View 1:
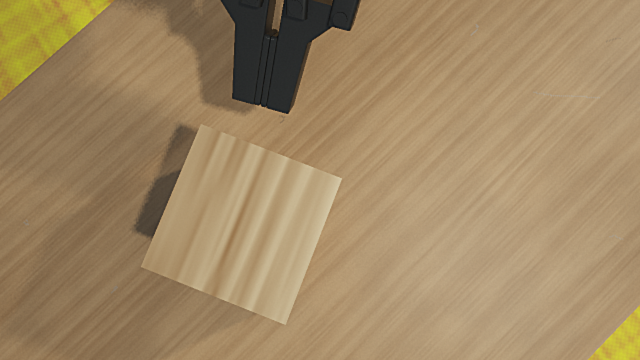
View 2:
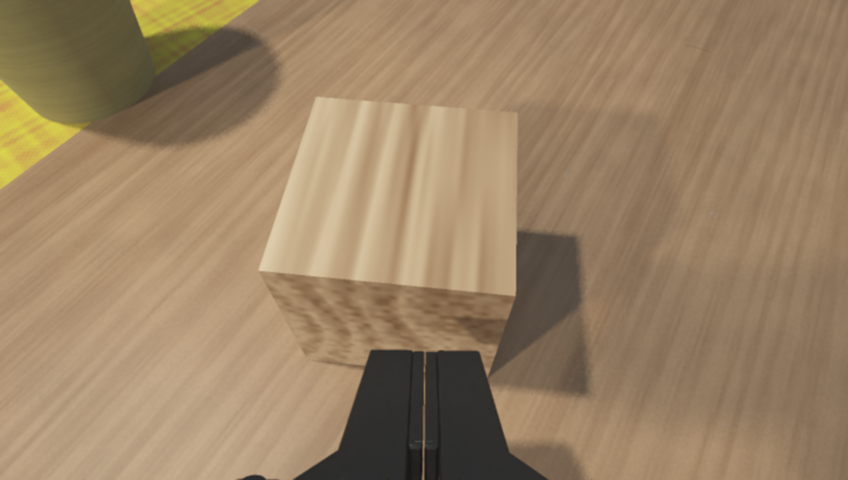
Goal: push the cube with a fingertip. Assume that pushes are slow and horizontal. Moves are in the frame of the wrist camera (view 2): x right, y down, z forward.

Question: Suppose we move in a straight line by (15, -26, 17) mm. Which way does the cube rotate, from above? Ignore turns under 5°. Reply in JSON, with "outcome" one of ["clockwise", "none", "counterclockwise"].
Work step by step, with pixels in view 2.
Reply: The push goes from (424, 373) to (485, 246).
In view 2, it goes mostly up.
The center of mass is at (405, 244). Projected to the push's height, it's at (402, 193).
The push's line passes right of the center of mass.
Pushing up, right of the center of mass, turns it counterclockwise.
Answer: {"outcome": "counterclockwise"}

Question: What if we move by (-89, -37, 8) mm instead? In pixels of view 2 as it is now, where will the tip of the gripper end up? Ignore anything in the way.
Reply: (24, 195)

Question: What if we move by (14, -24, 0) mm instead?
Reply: (492, 259)
